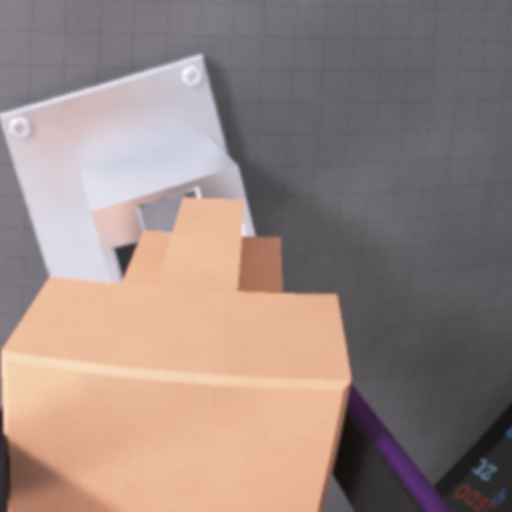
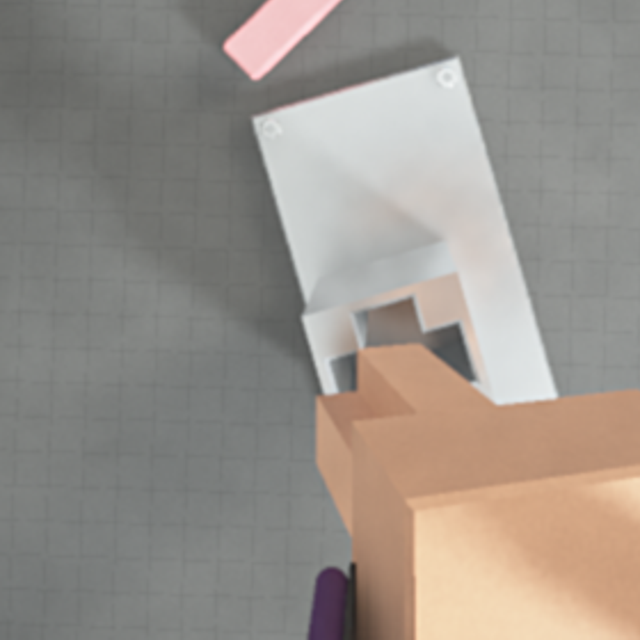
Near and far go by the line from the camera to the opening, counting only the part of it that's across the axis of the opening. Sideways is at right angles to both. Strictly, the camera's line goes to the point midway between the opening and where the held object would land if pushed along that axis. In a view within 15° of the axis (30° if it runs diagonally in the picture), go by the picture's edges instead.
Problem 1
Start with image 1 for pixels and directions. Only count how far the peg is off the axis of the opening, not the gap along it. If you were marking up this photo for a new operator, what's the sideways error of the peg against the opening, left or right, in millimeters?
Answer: Right, 5 mm
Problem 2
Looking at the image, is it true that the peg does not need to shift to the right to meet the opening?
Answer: Yes
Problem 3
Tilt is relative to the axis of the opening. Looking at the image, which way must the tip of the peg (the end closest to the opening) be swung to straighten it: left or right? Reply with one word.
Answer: left
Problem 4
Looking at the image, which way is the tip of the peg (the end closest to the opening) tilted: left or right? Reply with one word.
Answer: right
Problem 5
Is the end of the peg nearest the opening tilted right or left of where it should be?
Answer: right
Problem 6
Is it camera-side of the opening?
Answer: Yes.
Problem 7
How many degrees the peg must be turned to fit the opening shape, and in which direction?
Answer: 16° counterclockwise
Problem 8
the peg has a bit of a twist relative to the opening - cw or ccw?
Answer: cw
